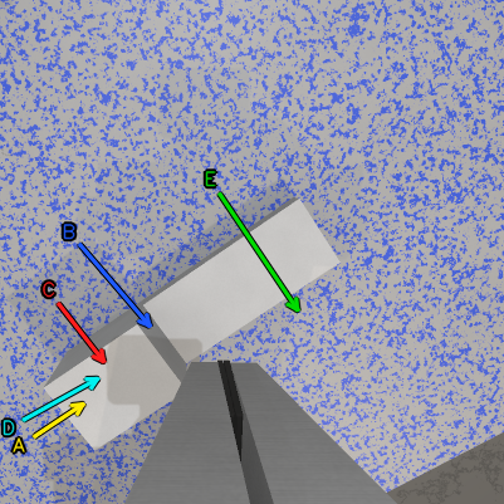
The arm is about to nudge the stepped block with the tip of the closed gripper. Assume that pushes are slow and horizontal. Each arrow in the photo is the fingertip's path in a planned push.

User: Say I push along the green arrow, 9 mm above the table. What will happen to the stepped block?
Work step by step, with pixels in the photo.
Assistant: The push goes from (219, 194) to (297, 309).
In the photo, it goes mostly down.
The center of mass is at (162, 338). Projected to the push's height, it's at (163, 333).
The push's line passes right of the center of mass.
Pushing down, right of the center of mass, turns it clockwise.
Answer: It slides, and turns clockwise by about 35° (seen from above).
